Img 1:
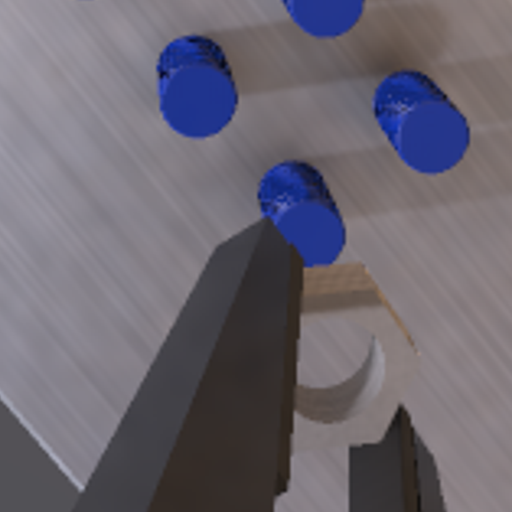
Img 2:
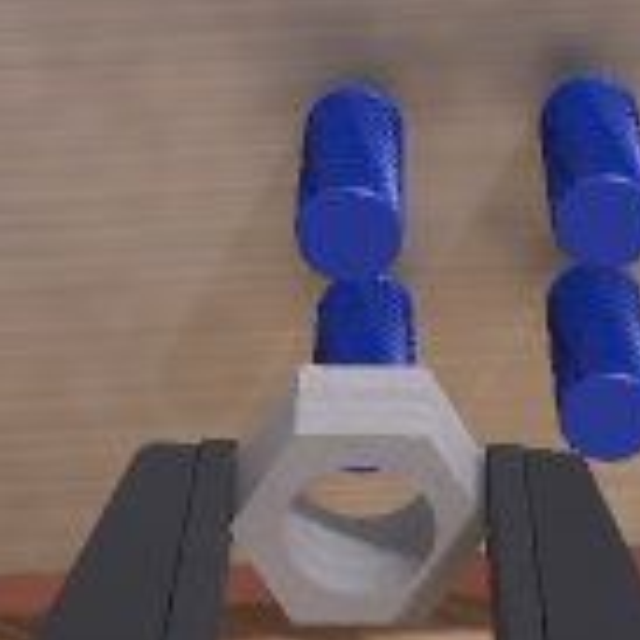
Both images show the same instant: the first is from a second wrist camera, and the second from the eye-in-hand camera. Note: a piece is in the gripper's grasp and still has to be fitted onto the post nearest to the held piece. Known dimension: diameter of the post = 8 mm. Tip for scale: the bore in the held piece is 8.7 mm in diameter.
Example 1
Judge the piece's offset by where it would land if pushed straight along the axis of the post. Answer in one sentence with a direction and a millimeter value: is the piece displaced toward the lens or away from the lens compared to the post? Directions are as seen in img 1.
It is displaced 0.9 mm toward the lens.
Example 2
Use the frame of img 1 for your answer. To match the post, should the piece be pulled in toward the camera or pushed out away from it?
Pushed out
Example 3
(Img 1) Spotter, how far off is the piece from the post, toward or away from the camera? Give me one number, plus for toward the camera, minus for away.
+0.9 mm
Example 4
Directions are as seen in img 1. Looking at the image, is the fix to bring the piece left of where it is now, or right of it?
The fix is to bring it right.
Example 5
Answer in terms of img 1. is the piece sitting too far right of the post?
no
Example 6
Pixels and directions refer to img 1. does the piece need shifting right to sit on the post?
yes
